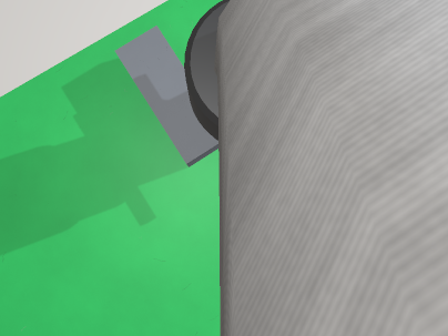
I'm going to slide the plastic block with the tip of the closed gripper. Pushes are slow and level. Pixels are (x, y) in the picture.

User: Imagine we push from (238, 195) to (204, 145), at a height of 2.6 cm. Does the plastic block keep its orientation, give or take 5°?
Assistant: Yes.

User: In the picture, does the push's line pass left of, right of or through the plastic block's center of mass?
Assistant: Through it

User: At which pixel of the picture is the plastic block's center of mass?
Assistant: (173, 99)

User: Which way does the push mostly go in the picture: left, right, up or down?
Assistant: up
